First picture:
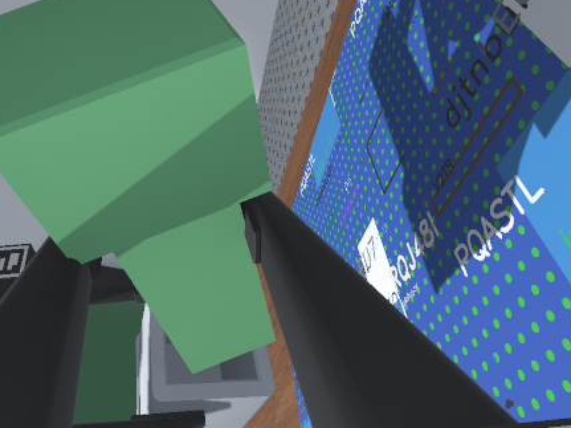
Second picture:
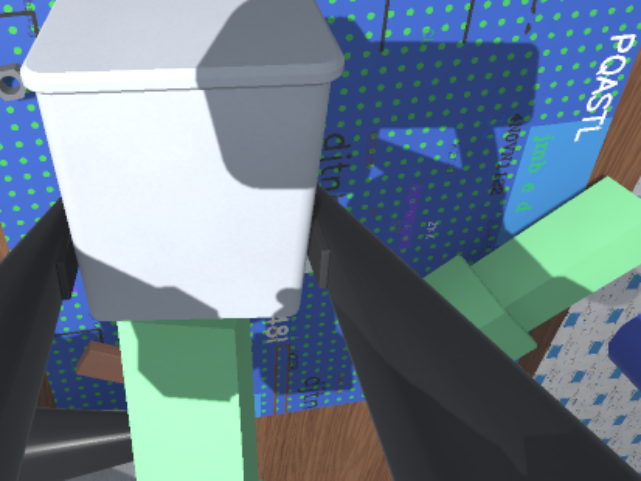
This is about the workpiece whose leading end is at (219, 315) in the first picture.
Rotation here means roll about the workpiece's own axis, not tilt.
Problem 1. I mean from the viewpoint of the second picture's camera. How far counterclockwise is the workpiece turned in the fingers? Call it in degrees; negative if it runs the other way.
-11
